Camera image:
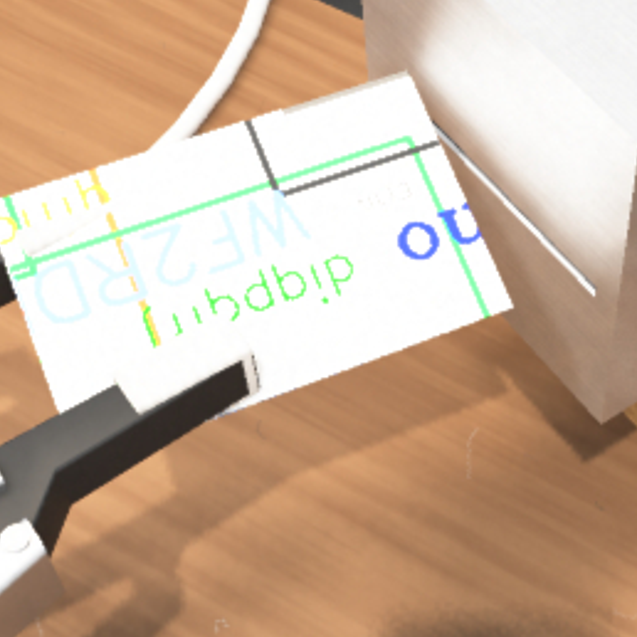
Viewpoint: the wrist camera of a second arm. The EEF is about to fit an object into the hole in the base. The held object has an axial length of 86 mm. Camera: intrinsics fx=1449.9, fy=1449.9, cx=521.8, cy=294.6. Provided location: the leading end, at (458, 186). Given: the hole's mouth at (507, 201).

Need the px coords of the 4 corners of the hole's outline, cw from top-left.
(430, 119), (591, 285), (591, 290), (431, 125)
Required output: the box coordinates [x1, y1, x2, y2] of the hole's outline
[430, 119, 591, 290]
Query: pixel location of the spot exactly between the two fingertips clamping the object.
(184, 276)
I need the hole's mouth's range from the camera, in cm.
29.0 cm
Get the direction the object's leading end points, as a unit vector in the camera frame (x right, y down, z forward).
[0.90, -0.33, 0.28]
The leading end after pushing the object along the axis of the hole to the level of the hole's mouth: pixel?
(484, 172)
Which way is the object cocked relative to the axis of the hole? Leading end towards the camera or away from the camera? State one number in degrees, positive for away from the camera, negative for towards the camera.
-7.0
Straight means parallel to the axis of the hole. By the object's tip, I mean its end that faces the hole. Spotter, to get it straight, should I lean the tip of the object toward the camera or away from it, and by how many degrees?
Away from the camera, 7.0°
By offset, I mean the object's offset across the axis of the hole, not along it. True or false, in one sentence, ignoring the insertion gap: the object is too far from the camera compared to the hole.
True, it is too far from the camera.
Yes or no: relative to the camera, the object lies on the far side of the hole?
Yes
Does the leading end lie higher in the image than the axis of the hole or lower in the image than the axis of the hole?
Higher
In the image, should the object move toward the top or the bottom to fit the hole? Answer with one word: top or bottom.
bottom
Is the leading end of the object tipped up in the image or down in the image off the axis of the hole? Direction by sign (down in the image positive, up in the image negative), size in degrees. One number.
+9.0
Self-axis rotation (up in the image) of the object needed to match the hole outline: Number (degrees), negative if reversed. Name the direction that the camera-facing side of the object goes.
+20.4
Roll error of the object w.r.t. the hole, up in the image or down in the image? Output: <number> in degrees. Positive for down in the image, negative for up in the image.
+20.4
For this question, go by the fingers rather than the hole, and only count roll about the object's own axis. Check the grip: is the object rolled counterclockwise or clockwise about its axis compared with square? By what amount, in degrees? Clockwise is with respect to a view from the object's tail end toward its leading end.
Clockwise, 20.4°
